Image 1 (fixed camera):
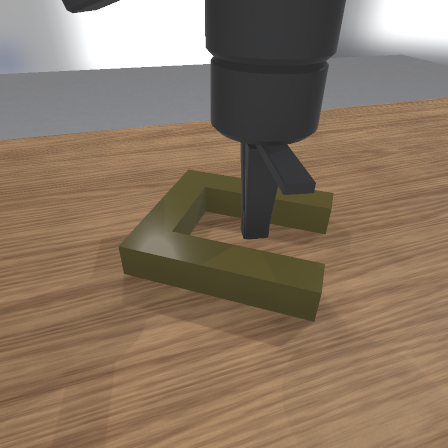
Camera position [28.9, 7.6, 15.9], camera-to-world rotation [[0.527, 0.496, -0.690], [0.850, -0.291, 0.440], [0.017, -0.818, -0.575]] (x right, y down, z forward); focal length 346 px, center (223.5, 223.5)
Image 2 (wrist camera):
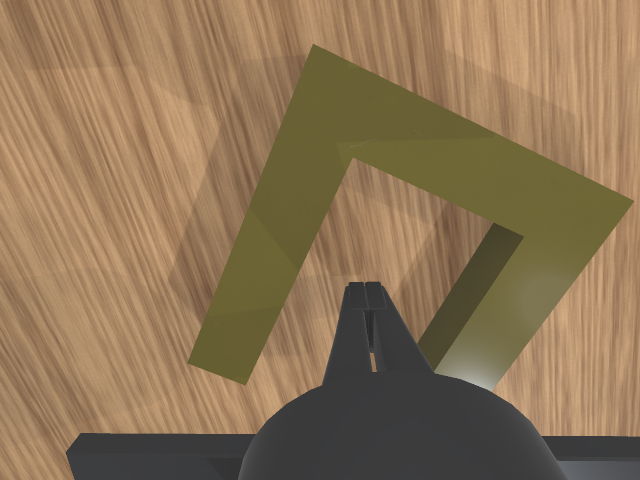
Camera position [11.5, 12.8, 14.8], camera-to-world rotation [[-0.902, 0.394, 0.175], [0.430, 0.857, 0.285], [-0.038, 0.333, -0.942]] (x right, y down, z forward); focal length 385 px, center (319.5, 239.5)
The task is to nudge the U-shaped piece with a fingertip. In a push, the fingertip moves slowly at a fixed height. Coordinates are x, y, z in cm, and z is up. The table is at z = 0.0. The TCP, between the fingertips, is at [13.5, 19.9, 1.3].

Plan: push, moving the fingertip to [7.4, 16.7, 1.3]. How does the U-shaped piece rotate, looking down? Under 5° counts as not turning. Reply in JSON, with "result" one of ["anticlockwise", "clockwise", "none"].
{"result": "none"}
